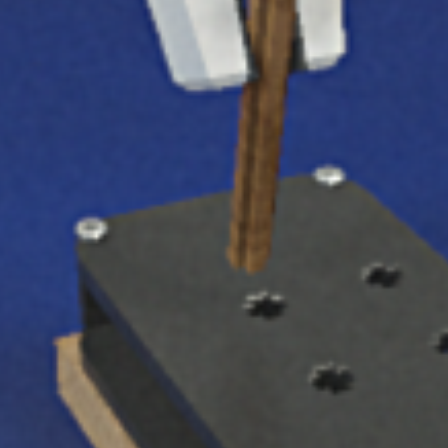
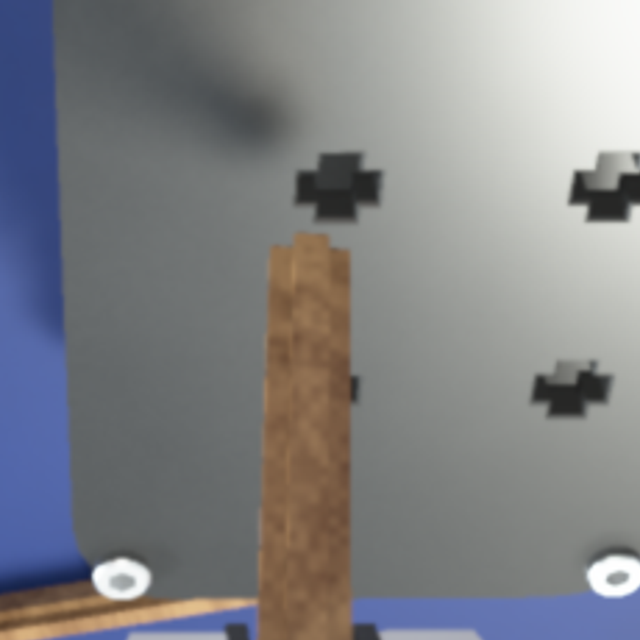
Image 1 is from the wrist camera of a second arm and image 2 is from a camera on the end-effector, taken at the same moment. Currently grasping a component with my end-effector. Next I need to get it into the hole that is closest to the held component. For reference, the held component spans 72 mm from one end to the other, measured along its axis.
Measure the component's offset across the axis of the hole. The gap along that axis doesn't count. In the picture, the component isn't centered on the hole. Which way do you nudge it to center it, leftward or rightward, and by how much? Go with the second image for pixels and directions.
Rightward, 3 mm

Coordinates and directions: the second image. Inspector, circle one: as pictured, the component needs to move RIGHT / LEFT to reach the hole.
Right

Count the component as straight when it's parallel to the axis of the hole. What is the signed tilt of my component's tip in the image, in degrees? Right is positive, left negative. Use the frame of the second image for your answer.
6°

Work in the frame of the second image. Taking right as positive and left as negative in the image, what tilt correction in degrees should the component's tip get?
-6°

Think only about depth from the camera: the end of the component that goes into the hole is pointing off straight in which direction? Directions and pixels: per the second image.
Toward the camera

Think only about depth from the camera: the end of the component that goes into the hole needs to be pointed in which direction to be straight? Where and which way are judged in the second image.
Away from the camera

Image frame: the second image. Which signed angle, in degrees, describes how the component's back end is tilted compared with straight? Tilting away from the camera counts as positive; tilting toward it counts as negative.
+13°

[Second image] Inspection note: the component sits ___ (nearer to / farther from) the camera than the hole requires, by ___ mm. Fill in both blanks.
Nearer to, 2 mm

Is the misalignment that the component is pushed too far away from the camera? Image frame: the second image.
No
